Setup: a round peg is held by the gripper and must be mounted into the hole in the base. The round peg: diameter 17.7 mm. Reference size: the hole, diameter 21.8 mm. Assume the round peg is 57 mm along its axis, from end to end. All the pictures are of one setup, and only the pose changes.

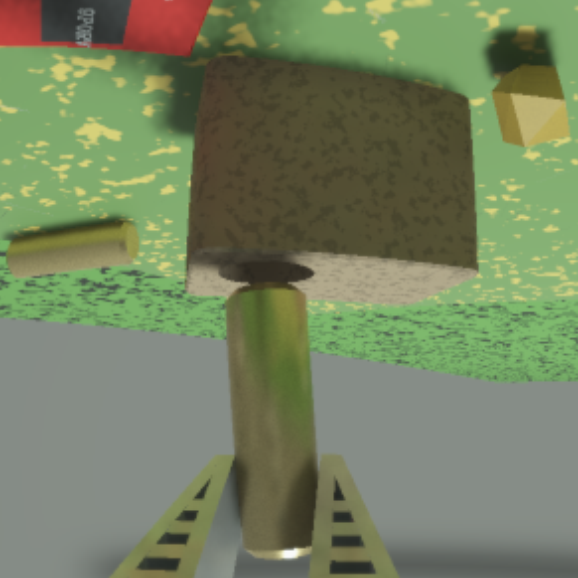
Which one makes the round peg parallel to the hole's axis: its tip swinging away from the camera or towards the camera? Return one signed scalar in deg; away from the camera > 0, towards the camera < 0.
-2
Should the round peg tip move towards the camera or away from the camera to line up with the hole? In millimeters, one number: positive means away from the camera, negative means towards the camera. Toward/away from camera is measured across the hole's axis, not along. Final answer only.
5.1
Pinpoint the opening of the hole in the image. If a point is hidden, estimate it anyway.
(266, 273)
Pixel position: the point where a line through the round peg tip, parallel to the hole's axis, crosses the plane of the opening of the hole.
(265, 267)

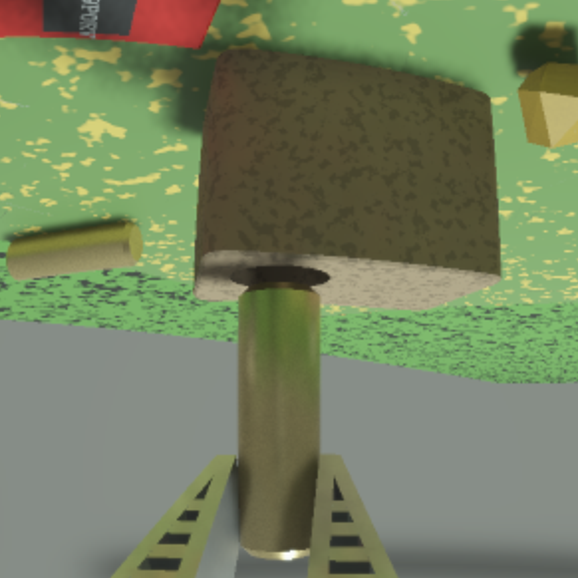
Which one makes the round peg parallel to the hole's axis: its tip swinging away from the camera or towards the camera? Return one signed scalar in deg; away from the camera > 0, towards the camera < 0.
0
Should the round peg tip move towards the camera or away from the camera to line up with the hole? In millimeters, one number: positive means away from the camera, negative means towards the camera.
0.0
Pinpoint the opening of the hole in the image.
(280, 278)
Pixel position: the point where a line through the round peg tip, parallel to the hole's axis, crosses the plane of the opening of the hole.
(280, 278)

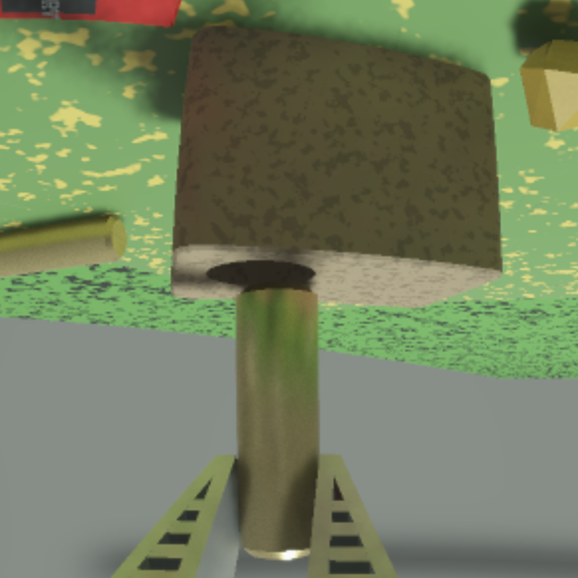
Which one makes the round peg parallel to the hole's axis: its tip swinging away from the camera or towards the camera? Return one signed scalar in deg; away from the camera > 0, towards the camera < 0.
-1
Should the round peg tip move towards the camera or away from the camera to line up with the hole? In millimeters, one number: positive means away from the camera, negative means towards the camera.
-10.2
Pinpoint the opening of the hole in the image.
(260, 274)
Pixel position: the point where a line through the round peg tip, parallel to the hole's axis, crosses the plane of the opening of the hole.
(277, 285)

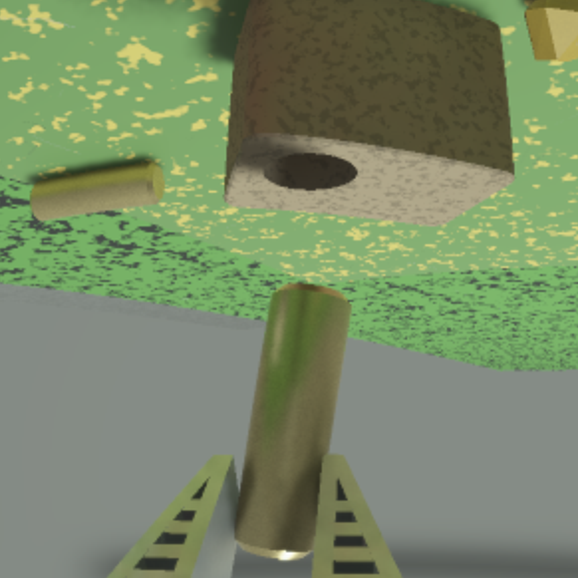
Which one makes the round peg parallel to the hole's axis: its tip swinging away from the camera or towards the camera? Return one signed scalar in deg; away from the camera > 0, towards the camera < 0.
-2
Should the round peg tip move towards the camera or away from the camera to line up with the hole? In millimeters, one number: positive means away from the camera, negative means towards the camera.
3.0
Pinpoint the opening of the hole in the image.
(310, 173)
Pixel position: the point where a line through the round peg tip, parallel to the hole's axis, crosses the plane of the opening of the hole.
(315, 167)

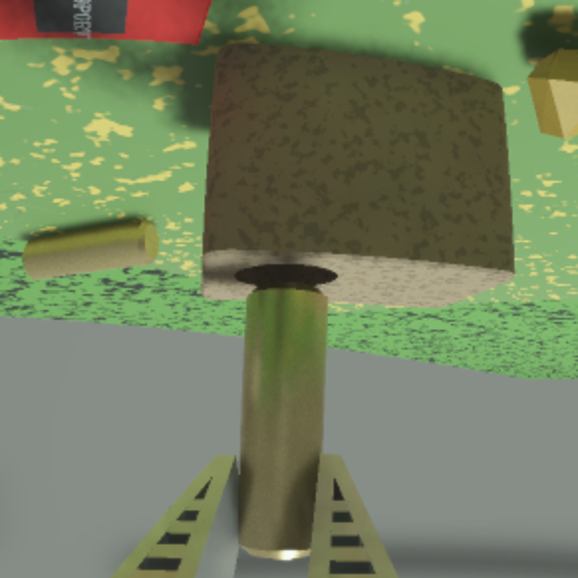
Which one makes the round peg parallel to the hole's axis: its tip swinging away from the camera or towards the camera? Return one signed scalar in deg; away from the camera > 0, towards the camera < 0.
-1
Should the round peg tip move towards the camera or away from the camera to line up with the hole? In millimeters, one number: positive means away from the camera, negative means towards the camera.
-3.7
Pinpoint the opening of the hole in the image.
(285, 276)
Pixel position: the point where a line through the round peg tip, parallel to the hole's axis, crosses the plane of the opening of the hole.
(288, 280)
